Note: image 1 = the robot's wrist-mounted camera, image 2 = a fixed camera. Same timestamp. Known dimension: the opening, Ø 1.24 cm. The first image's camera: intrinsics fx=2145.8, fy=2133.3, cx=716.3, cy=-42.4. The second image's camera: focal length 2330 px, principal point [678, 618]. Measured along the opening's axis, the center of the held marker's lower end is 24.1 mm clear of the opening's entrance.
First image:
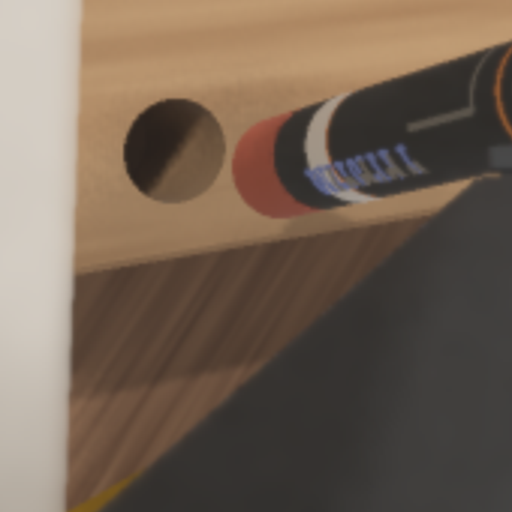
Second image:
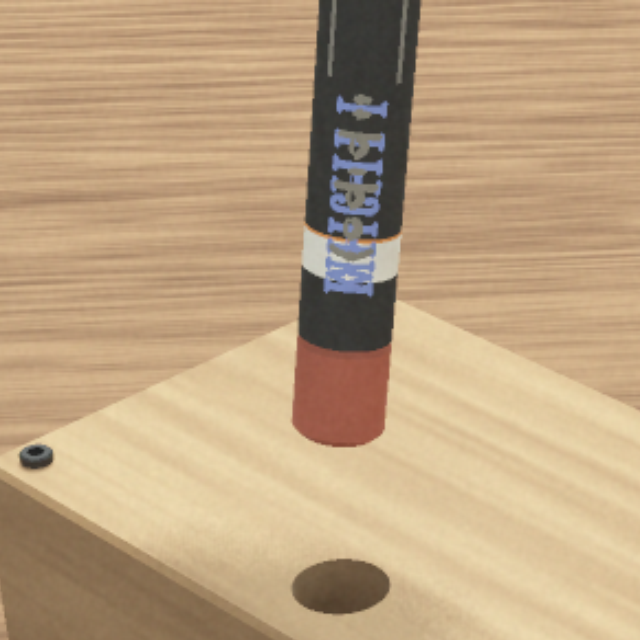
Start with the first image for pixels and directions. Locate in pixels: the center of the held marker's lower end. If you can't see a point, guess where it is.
[277, 168]

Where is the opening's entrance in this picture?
[175, 150]

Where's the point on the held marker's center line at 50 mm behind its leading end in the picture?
[491, 111]

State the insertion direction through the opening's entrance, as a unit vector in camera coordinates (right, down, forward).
[-0.58, 0.02, 0.82]

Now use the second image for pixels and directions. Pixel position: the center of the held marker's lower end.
[337, 431]

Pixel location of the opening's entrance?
[340, 586]

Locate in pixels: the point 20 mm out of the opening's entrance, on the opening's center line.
[332, 451]

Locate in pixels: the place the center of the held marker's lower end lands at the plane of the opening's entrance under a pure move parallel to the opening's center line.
[347, 595]

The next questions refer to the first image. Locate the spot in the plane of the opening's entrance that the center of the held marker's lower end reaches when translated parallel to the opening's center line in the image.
[193, 155]

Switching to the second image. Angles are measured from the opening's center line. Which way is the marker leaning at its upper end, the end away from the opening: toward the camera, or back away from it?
Back away from it

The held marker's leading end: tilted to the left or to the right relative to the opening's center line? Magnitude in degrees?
left, 7°

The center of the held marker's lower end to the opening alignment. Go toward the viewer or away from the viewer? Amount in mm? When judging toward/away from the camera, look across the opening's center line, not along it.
away, 2.2 mm

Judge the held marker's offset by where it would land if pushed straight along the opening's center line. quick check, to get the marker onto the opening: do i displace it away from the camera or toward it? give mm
away from the camera, 2.2 mm

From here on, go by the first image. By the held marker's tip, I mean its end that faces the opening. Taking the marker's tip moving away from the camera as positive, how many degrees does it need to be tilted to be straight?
-3°

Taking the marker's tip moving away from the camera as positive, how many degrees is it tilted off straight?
3°
